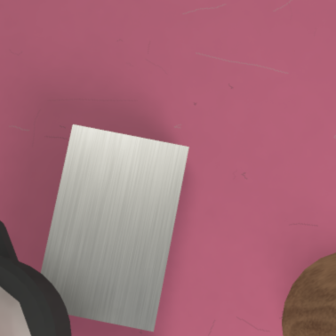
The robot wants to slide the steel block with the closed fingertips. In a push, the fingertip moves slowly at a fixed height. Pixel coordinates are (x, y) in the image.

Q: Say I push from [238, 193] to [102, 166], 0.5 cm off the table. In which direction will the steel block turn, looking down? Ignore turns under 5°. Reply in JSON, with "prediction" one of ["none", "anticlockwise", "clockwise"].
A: {"prediction": "anticlockwise"}
